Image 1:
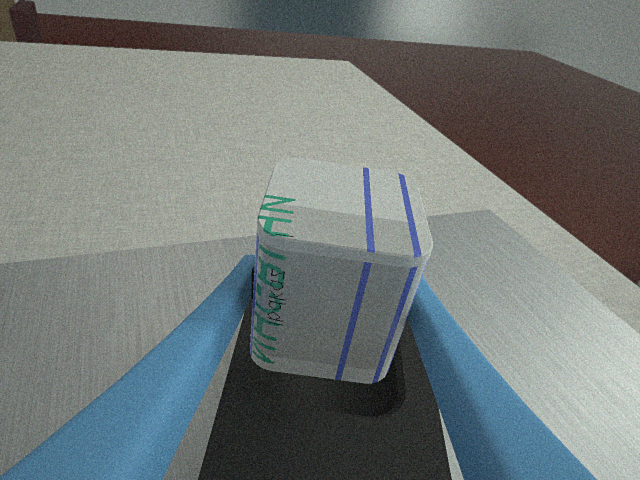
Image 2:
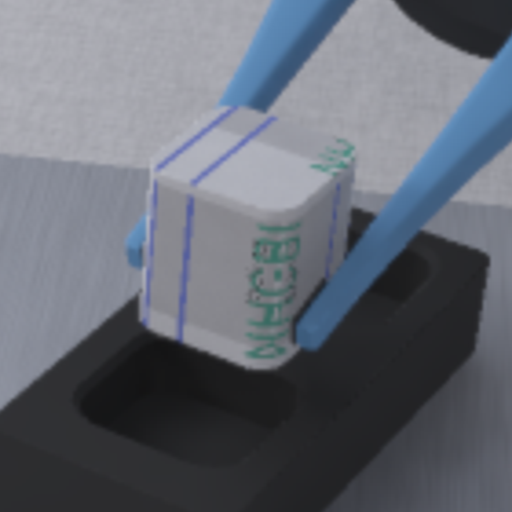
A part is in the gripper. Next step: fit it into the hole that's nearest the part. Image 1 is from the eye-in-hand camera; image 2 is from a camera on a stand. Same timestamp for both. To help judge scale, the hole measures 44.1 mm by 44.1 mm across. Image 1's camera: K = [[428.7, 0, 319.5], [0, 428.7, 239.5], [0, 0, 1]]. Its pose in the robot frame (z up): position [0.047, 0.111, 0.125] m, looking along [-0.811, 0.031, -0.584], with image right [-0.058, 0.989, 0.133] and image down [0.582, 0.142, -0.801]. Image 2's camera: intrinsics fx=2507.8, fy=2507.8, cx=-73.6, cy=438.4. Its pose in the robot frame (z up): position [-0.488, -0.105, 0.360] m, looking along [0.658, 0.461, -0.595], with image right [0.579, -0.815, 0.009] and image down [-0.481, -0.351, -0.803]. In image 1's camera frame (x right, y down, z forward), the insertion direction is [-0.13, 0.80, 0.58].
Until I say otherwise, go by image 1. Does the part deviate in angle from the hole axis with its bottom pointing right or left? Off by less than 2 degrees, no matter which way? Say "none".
none
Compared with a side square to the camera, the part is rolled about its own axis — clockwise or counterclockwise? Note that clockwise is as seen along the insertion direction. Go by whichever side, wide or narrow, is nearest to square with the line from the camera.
counterclockwise
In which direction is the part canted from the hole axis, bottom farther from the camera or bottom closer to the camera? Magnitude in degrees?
0 degrees
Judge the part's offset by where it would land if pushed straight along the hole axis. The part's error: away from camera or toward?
Toward the camera.
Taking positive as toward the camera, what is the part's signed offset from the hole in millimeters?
+9.6 mm
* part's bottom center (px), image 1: [321, 323]
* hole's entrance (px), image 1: [332, 349]
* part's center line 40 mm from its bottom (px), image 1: [344, 208]
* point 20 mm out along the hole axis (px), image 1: [341, 307]
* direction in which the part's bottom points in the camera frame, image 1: [-0.13, 0.80, 0.58]
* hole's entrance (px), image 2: [191, 394]
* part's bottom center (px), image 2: [238, 312]
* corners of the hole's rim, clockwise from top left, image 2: [64, 406], [160, 323], [316, 383], [225, 472]
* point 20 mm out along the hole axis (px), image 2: [197, 325]
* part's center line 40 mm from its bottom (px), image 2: [253, 166]
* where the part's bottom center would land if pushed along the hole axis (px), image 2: [231, 385]
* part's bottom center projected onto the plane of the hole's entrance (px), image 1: [313, 368]
